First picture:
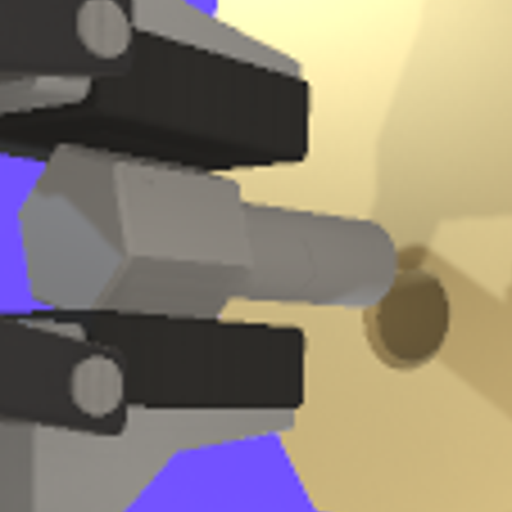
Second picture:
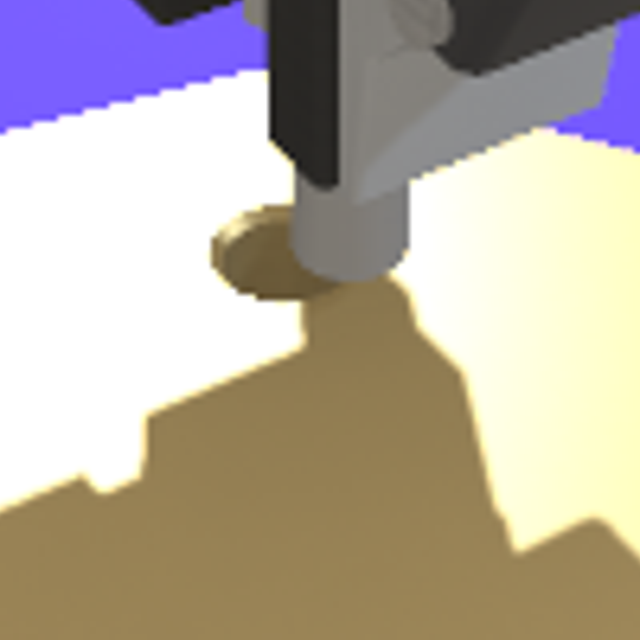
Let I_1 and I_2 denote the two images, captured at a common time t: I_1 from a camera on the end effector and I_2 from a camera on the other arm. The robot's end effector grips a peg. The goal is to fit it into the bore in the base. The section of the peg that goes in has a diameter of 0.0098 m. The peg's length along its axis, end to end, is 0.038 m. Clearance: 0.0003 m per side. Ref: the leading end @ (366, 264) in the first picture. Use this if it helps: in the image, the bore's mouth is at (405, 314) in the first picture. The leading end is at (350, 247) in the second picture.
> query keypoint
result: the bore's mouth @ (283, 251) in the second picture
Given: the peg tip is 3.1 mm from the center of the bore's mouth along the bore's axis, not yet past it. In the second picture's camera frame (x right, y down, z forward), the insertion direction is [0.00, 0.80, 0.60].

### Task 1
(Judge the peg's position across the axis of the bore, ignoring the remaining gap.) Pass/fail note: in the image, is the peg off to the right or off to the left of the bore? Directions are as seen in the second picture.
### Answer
Off to the right

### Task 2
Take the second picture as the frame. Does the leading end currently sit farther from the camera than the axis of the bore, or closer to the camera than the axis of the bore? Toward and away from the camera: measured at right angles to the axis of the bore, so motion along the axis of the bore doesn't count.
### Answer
closer

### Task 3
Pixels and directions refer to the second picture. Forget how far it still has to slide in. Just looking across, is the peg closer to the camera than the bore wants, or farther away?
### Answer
closer
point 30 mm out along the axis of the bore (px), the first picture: (194, 291)
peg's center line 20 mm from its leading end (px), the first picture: (227, 249)
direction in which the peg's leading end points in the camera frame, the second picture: [0.01, 0.82, 0.57]
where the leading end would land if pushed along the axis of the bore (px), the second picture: (350, 275)
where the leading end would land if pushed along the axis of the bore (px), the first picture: (384, 267)

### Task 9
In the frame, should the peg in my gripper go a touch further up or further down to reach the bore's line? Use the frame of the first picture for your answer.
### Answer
down

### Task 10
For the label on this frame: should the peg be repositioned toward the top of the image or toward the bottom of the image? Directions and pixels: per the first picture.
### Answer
Bottom
